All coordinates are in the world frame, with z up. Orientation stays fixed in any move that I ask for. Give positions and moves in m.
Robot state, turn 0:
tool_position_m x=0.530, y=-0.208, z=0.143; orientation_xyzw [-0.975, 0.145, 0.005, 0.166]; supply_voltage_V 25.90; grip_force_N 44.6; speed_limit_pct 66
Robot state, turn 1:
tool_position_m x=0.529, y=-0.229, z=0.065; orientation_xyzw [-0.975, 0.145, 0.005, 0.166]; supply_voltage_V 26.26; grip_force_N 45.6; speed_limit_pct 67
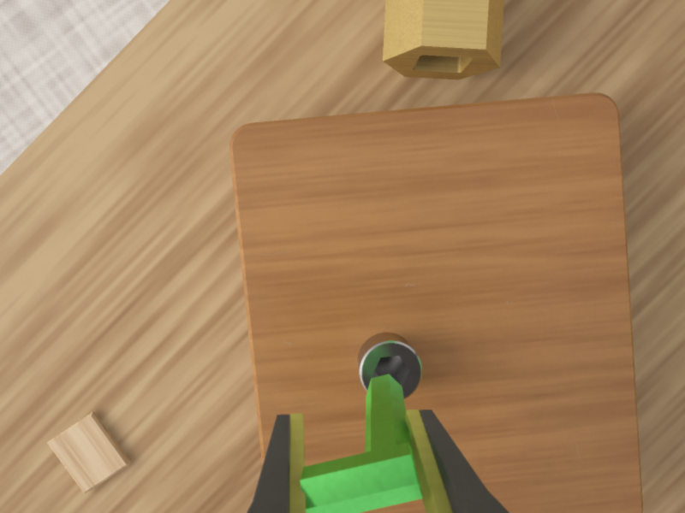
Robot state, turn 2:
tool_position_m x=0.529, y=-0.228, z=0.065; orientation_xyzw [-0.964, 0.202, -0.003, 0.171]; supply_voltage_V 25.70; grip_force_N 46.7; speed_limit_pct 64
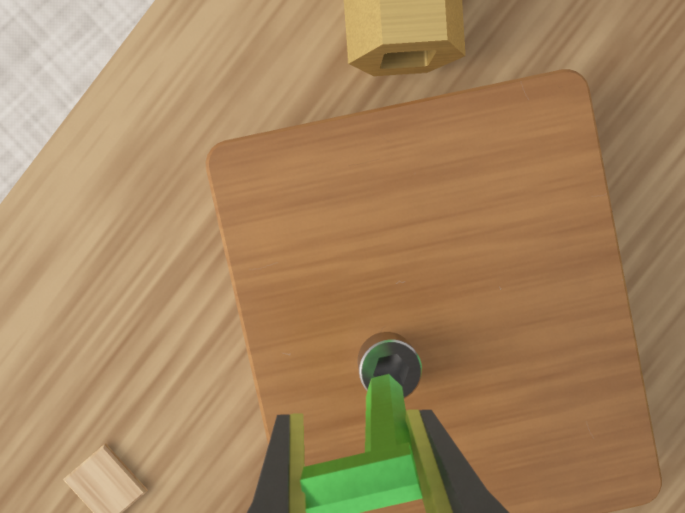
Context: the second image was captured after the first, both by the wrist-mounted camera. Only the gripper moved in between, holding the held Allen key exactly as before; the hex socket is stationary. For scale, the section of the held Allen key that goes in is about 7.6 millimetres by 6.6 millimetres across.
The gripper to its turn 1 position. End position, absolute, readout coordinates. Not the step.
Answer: x=0.529, y=-0.229, z=0.065
